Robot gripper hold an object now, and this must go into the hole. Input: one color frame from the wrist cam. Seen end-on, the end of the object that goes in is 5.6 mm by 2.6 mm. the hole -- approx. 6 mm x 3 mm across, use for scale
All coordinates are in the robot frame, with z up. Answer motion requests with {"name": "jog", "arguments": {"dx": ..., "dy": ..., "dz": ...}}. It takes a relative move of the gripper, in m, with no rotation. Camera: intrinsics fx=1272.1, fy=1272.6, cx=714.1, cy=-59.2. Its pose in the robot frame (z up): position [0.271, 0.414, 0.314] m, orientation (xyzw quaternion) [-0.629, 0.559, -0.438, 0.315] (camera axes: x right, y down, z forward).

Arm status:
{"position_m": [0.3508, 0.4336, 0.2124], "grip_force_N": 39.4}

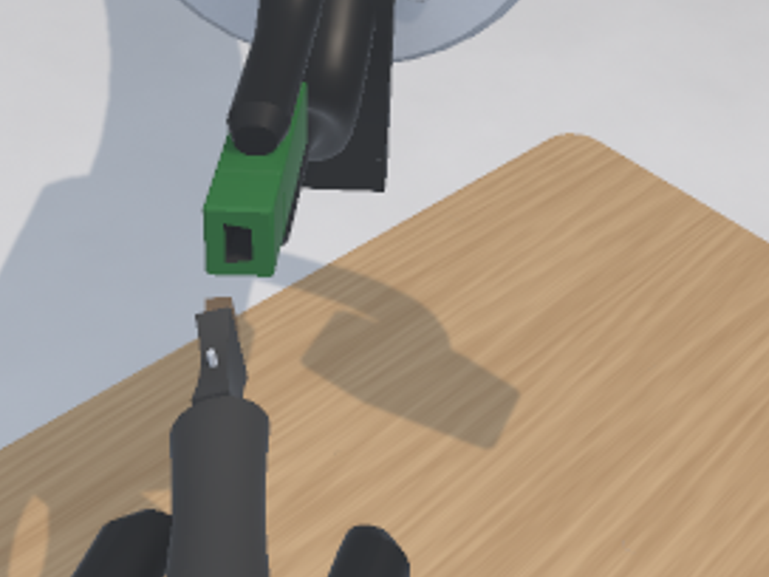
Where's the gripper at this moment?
[0.3508, 0.4336, 0.2124]

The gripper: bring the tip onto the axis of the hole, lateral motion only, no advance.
{"name": "jog", "arguments": {"dx": -0.0002, "dy": 0.0000, "dz": 0.0022}}
